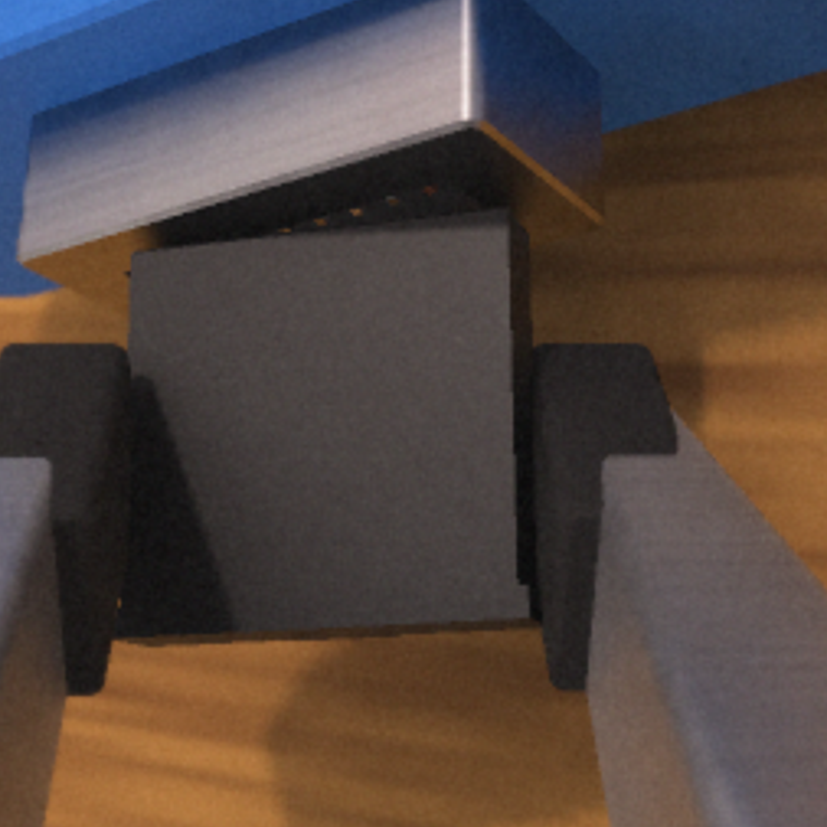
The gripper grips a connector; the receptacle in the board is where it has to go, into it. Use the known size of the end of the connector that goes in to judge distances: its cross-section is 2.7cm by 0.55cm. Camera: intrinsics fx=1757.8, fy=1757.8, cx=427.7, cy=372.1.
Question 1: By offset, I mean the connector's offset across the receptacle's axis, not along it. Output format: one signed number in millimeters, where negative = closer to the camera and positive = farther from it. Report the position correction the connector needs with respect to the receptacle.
3
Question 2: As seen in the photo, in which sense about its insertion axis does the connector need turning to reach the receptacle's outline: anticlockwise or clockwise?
anticlockwise
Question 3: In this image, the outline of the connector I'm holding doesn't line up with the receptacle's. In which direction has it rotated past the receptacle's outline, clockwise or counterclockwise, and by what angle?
Clockwise, 14°.
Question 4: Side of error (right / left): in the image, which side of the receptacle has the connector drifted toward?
Right
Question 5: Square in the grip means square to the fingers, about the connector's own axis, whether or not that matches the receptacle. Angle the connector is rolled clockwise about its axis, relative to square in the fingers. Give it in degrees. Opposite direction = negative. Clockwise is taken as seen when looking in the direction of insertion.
-21
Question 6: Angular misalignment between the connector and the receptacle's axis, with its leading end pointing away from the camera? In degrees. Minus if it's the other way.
-7
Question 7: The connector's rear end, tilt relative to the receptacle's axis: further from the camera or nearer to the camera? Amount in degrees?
further, 7°
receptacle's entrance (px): [302, 246]
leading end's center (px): [327, 240]
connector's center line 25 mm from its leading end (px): [327, 606]
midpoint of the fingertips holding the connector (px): [329, 426]
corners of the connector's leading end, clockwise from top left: [130, 249], [507, 203], [529, 229], [166, 272]
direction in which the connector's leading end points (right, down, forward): [-0.01, -0.97, 0.25]
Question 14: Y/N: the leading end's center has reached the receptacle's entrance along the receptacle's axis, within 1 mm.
yes
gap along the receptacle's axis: 1 mm
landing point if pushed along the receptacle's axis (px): [327, 231]
